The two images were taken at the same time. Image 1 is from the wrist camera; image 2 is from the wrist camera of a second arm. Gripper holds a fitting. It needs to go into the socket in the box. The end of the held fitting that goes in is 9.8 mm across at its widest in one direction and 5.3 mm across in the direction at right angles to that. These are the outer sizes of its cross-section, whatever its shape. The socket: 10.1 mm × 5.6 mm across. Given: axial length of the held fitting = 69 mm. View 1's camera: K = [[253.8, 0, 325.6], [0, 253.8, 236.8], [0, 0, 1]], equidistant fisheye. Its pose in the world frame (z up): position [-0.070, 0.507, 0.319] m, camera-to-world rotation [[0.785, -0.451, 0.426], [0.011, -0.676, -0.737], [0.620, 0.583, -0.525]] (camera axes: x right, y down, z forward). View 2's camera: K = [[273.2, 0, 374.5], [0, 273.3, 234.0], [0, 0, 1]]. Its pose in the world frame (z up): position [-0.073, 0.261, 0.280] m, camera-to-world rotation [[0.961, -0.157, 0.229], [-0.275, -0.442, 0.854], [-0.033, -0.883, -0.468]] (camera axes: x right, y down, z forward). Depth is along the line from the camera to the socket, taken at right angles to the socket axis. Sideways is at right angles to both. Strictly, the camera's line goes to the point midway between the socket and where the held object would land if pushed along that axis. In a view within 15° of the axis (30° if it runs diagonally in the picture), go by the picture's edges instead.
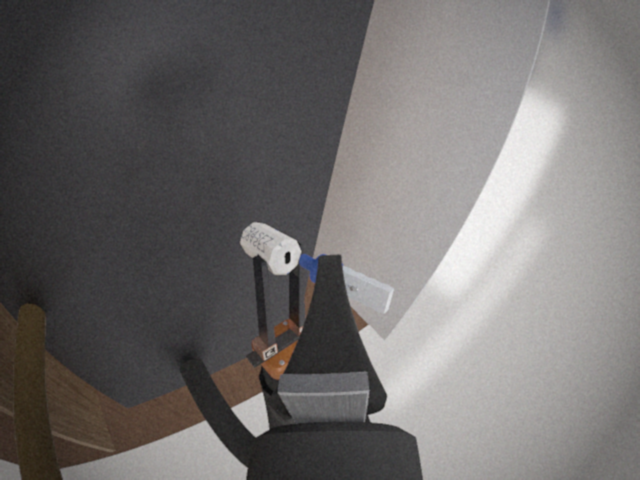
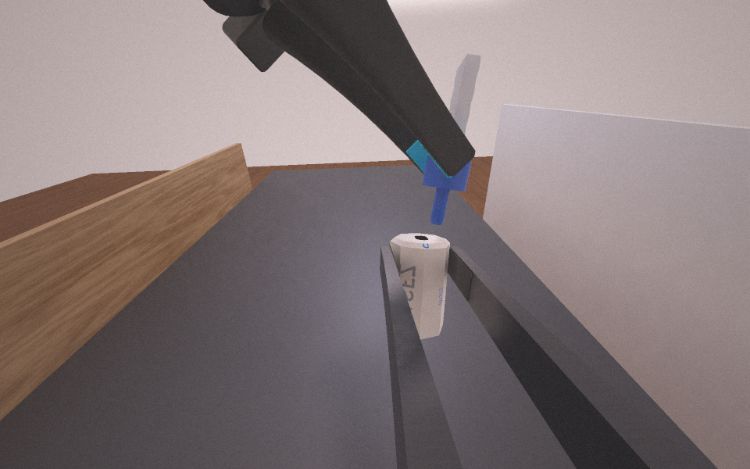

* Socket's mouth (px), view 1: (287, 257)
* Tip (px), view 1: (301, 259)
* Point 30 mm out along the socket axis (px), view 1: (316, 275)
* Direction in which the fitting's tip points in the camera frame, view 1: [-0.78, -0.31, 0.54]
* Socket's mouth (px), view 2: (421, 237)
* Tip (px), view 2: (435, 223)
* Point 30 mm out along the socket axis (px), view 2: (425, 173)
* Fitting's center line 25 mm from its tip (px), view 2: (446, 169)
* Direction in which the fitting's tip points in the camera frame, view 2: [-0.15, 0.96, 0.22]
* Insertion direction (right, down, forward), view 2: [-0.03, 0.98, 0.19]
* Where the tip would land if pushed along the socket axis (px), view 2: (434, 238)
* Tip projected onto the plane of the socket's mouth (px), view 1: (294, 255)
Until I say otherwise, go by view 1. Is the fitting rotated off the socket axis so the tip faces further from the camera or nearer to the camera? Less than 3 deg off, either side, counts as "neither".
Nearer
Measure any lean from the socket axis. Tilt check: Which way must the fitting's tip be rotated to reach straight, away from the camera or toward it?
The tip must be rotated 6.0° away from the camera.
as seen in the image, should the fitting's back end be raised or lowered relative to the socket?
it should be lowered.
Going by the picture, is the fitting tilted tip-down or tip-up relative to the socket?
tip-down
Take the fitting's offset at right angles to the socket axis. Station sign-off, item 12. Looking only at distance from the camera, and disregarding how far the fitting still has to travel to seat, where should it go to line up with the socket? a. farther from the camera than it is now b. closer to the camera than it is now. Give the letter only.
b
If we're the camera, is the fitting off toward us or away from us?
away from us
